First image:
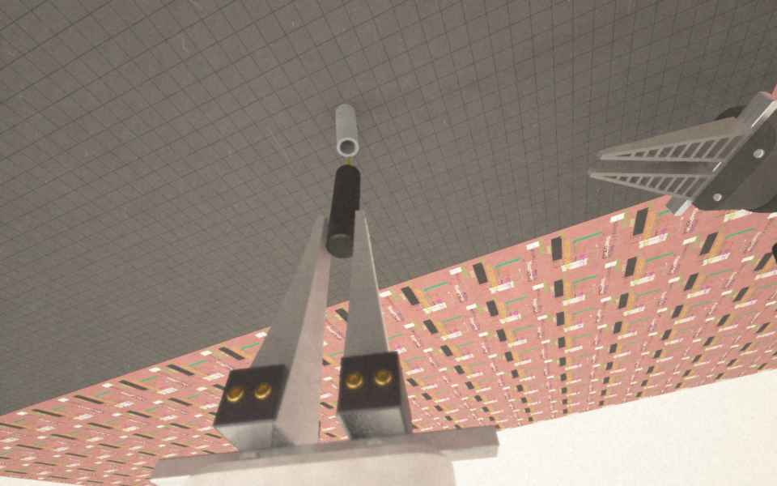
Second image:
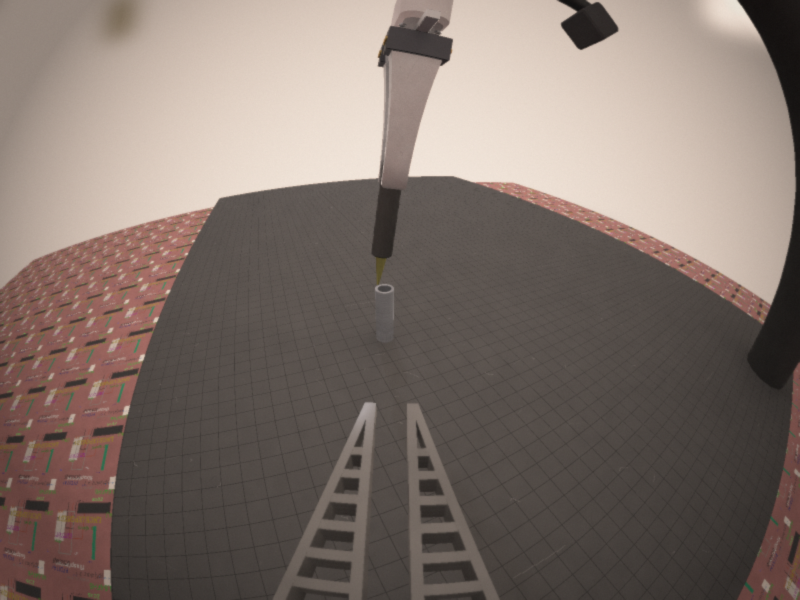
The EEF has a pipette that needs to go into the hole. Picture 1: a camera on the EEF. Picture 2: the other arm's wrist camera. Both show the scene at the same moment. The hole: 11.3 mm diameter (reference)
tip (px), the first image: (349, 157)
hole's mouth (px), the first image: (347, 147)
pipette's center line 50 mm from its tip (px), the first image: (346, 196)
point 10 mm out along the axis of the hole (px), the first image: (348, 155)
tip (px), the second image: (377, 284)
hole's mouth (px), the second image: (384, 288)
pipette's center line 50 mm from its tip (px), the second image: (385, 223)
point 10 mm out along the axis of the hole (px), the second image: (384, 277)
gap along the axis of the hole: 4 mm
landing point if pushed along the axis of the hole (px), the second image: (377, 288)
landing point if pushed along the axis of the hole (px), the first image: (349, 154)
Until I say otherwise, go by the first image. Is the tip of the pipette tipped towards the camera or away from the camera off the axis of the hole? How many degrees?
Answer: away, 7 deg
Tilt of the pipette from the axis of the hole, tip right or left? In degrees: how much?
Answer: right, 4 deg
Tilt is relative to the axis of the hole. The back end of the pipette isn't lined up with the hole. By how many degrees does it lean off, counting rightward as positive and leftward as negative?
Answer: -4°
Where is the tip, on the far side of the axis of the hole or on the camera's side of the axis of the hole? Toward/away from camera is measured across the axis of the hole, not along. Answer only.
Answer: far side
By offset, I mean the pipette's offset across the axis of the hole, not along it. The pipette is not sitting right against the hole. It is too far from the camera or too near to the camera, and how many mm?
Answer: Too far from the camera, by 5 mm.
